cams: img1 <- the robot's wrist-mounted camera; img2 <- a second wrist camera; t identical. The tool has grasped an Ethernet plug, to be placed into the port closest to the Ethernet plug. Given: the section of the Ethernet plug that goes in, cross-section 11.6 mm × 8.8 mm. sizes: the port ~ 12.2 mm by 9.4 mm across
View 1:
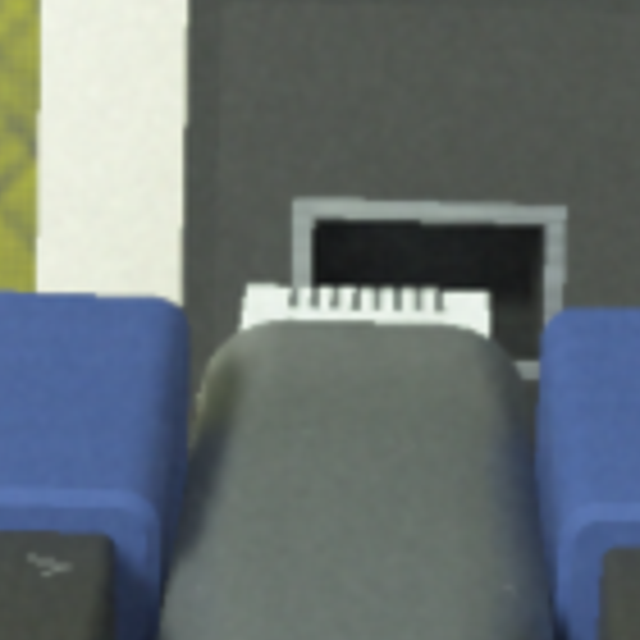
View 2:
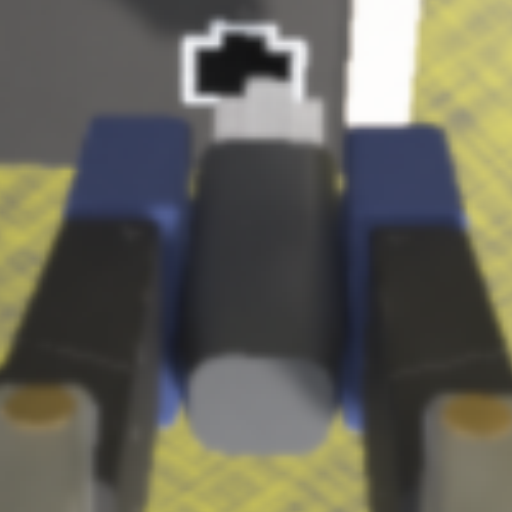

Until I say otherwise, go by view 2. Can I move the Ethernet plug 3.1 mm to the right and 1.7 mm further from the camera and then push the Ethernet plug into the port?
No. That move goes the wrong way. Tilt the Ethernet plug's tail end 9 degrees further from the camera, pivoting on its tip. Move the Ethernet plug 3.1 mm to the left and 1.7 mm further from the camera. Then guide it straight in.
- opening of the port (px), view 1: (427, 289)
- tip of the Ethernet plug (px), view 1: (365, 352)
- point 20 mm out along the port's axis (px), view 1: (431, 343)
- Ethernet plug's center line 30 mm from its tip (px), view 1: (358, 567)
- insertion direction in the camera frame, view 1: [-0.03, -0.12, 0.99]
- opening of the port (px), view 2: (243, 72)
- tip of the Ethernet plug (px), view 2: (268, 123)
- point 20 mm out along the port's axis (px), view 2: (239, 175)
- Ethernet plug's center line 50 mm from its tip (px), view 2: (260, 394)
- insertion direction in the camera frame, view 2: [-0.02, -0.58, 0.82]
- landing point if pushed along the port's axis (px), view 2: (270, 61)
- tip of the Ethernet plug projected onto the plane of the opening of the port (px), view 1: (367, 318)

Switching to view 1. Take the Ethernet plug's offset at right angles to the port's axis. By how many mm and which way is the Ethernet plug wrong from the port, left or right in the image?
3.2 mm left
